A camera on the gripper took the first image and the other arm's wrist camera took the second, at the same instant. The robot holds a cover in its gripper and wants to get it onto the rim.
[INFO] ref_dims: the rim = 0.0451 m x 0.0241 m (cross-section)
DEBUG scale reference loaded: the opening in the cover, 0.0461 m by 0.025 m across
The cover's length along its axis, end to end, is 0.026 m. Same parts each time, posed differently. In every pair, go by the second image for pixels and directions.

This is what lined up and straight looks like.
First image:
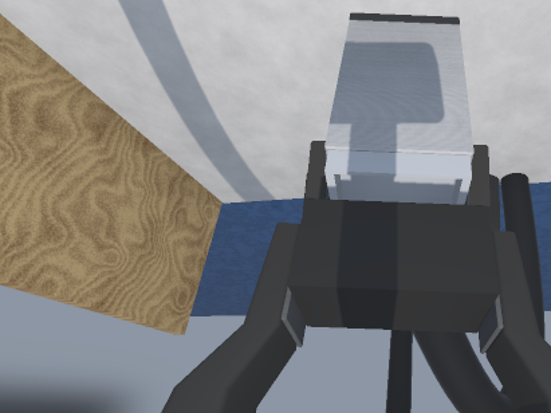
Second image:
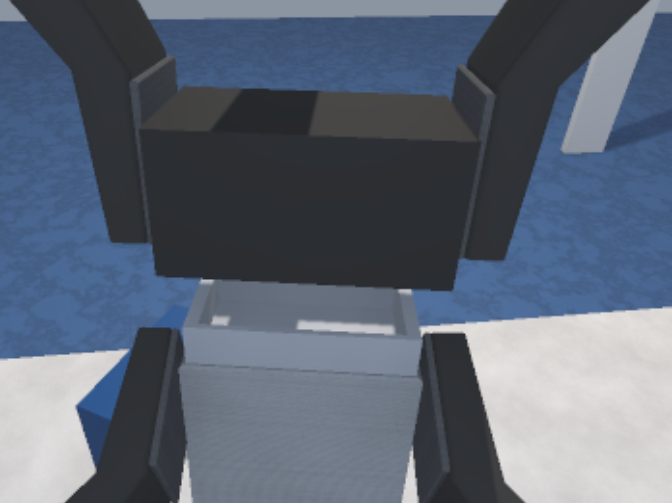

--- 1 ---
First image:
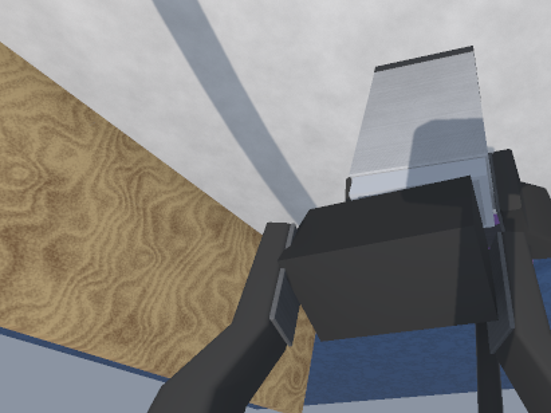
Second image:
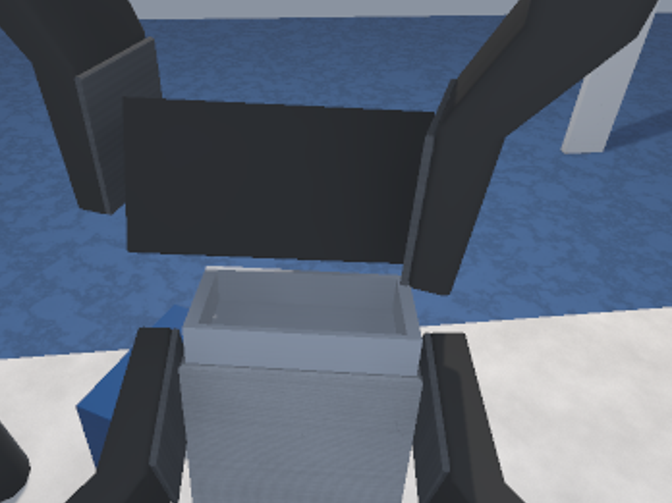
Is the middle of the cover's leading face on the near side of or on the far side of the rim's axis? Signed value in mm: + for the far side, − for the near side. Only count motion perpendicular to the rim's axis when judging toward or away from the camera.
3.4
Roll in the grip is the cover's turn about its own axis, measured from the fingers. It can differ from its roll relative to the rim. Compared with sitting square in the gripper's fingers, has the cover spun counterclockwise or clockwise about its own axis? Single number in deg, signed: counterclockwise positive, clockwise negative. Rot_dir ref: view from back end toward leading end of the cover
19
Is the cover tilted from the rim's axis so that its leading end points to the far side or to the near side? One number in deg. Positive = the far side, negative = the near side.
-15
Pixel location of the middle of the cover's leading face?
(274, 241)
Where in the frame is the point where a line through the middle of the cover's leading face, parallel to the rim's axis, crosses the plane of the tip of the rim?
(274, 290)

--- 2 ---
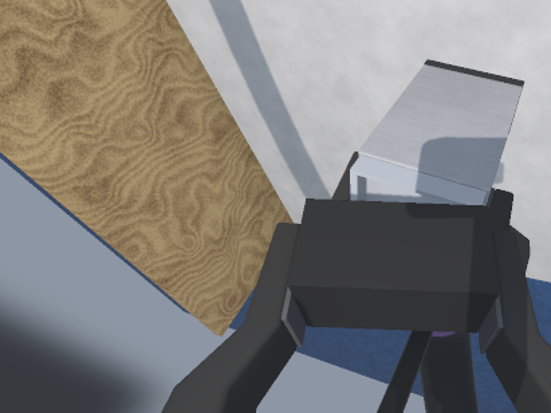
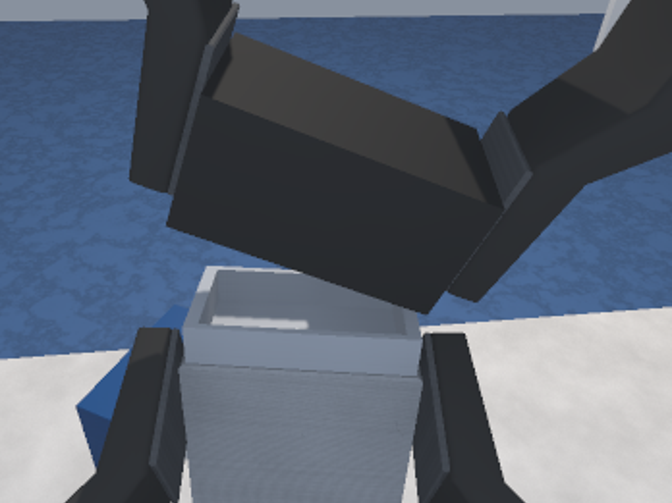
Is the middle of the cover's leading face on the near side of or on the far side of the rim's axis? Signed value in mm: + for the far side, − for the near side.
6.1
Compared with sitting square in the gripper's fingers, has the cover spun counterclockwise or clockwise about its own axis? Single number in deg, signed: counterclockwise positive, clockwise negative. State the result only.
0
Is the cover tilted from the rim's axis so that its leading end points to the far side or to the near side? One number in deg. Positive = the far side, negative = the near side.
11
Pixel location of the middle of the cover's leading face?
(306, 227)
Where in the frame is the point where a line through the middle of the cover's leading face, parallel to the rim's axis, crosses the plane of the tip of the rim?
(304, 284)

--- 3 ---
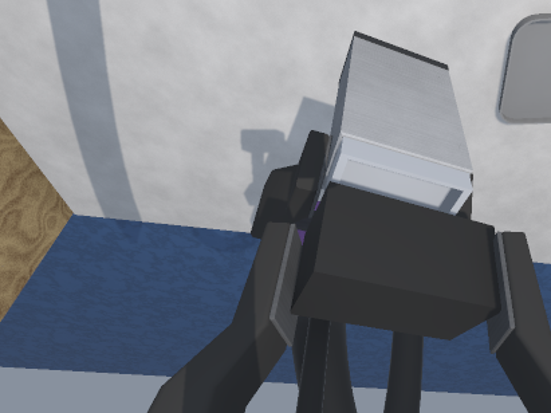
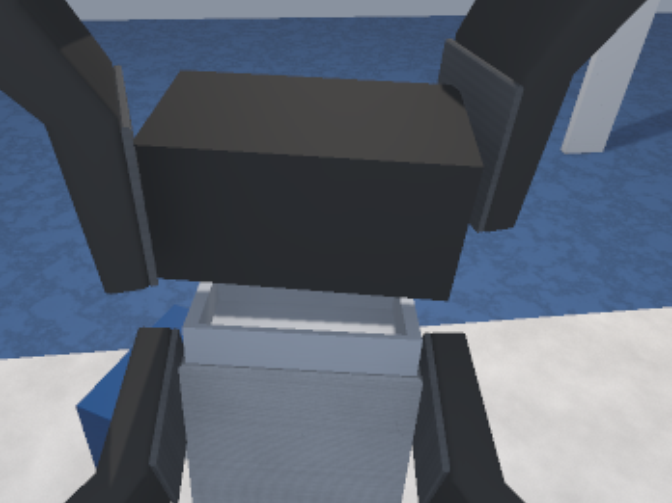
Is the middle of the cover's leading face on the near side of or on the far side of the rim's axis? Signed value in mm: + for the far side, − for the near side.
-0.1
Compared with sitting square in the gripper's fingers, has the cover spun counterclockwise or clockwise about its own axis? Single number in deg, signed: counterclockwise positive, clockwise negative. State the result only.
-22
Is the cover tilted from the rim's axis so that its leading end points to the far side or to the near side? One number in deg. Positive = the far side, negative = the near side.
10
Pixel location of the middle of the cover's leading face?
(305, 239)
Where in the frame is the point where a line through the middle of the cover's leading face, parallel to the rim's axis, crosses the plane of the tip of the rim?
(303, 299)
